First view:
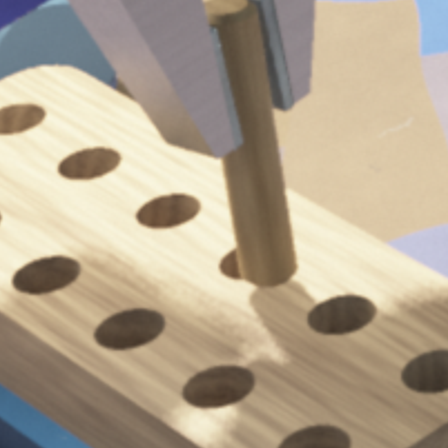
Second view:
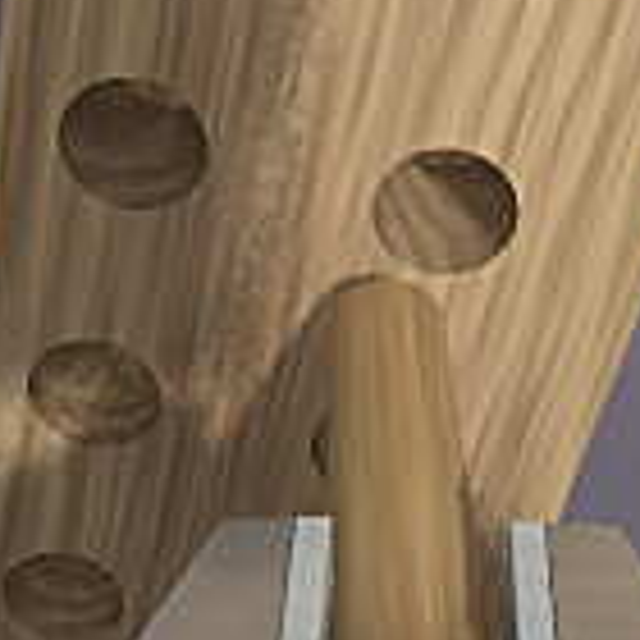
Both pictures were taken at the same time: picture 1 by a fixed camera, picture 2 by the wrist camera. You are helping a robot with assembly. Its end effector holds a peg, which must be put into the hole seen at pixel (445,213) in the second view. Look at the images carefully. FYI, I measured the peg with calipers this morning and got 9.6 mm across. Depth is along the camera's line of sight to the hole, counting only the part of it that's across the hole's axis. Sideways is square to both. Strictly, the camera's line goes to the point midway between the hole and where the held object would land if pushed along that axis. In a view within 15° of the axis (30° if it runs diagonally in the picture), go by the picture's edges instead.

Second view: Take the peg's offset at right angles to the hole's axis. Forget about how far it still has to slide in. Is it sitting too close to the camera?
No
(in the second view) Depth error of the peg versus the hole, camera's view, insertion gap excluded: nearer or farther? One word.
farther
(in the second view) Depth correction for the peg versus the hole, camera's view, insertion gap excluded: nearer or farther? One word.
nearer
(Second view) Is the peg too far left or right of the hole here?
left
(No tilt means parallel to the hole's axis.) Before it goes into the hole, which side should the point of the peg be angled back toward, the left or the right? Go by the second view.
It should be angled back toward the right.
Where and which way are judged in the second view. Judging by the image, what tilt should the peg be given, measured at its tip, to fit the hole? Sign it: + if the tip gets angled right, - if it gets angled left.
4°
